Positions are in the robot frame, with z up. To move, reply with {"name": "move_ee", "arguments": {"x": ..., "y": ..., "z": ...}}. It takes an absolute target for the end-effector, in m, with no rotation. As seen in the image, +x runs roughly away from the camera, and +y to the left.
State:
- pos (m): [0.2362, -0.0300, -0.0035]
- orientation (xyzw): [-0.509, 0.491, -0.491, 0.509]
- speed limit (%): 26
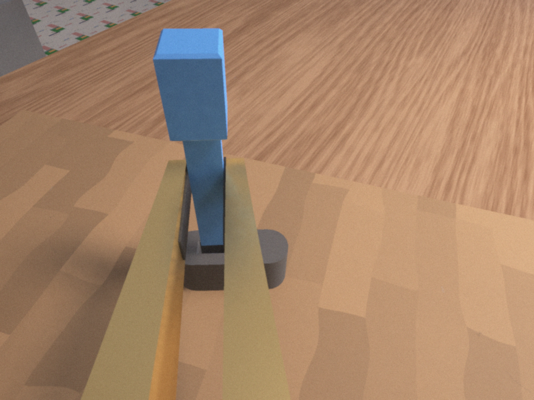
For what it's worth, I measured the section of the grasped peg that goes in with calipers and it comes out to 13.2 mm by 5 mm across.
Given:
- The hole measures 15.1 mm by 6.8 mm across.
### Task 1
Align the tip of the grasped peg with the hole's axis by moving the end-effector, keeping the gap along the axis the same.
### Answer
{"name": "move_ee", "arguments": {"x": 0.2392, "y": -0.0285, "z": -0.0035}}
